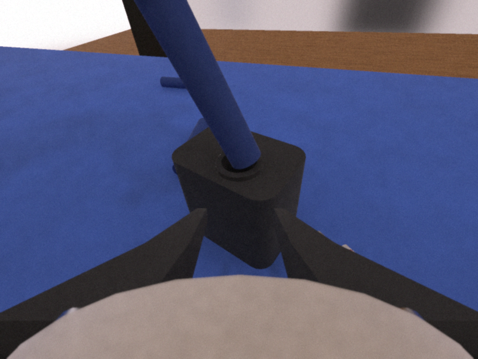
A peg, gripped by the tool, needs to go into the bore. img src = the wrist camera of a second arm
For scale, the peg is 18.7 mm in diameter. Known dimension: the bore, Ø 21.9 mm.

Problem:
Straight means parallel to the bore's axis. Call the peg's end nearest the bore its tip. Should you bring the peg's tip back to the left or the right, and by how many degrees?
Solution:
The left, 22°
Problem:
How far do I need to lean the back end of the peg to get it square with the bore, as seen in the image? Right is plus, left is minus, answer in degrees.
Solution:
22°
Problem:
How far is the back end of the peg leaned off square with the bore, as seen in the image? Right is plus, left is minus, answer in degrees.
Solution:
-22°
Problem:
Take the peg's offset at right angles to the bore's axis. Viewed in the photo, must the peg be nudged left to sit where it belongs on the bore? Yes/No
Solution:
Yes
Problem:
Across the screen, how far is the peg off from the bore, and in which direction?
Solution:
4 mm to the right
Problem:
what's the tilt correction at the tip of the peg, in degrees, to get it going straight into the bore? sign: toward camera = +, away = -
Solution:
-7°
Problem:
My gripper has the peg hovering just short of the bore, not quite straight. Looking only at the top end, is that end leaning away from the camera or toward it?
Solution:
Away from the camera.
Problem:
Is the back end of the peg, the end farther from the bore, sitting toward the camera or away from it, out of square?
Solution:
Away from it
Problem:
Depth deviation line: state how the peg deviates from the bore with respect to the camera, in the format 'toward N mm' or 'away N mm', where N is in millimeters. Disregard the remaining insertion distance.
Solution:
toward 3 mm
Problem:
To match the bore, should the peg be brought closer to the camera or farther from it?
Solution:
Farther
